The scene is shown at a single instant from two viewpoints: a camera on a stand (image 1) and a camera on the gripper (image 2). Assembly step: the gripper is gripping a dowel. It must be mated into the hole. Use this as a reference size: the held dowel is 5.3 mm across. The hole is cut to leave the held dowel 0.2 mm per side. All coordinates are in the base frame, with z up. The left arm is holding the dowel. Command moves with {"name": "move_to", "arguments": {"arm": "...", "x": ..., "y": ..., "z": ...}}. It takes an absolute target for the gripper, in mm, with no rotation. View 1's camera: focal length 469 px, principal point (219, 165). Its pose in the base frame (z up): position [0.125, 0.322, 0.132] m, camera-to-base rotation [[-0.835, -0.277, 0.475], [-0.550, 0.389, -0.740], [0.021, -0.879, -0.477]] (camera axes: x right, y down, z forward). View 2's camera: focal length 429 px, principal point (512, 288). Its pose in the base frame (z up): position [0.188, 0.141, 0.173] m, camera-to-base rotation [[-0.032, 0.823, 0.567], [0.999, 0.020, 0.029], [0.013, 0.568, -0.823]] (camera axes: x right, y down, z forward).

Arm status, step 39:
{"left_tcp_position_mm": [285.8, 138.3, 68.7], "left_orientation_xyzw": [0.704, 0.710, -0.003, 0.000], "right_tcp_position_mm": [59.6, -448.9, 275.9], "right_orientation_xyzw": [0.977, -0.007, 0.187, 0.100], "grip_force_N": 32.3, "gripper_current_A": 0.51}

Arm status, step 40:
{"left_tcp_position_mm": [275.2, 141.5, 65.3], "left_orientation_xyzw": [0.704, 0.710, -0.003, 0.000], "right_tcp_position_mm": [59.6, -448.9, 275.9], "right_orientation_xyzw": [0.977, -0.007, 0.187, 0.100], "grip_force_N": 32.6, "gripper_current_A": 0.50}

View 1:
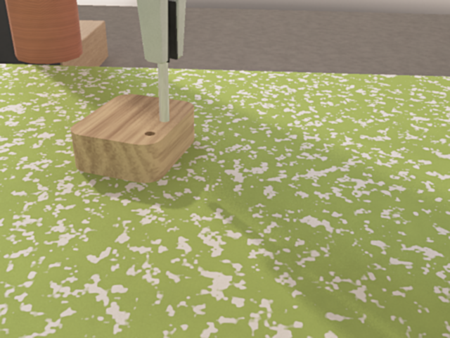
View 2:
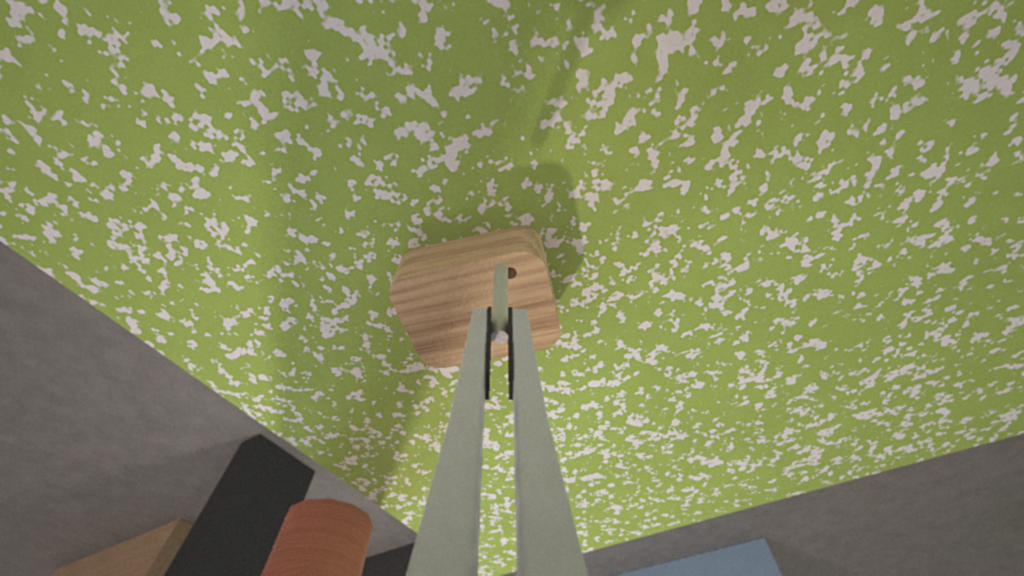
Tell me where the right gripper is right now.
[59.6, -448.9, 275.9]

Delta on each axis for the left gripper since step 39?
[-10.6, 3.2, -3.4]

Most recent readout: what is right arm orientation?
[0.977, -0.007, 0.187, 0.100]

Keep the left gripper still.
{"name": "move_to", "arguments": {"arm": "left", "x": 275.2, "y": 141.5, "z": 65.3}}
